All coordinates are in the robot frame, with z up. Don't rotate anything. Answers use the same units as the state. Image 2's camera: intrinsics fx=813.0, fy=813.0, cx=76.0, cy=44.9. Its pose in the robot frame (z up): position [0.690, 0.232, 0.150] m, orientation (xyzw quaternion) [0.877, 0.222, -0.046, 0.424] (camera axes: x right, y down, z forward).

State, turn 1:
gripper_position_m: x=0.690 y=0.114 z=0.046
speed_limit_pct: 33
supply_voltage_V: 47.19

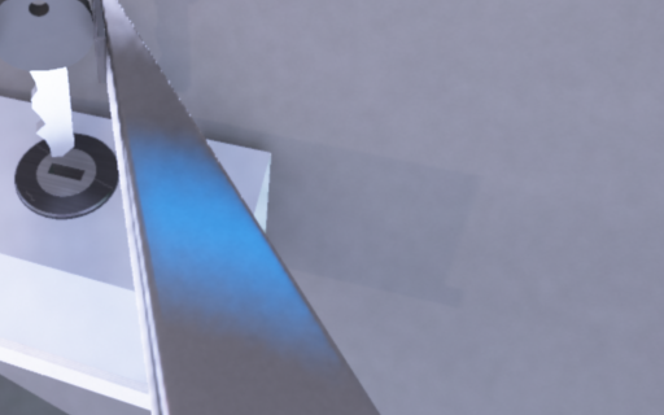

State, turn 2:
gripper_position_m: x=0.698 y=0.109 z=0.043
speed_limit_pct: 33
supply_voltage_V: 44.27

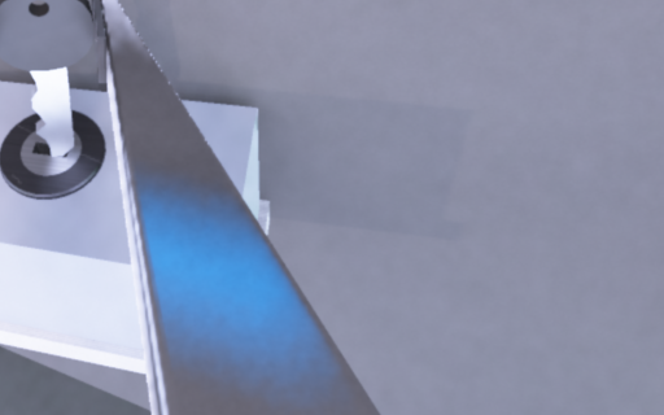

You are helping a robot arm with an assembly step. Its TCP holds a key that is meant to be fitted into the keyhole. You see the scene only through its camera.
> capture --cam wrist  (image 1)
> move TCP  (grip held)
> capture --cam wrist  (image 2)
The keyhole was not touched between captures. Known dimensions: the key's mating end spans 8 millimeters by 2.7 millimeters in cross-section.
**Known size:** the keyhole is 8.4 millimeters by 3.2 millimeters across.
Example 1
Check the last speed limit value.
33%
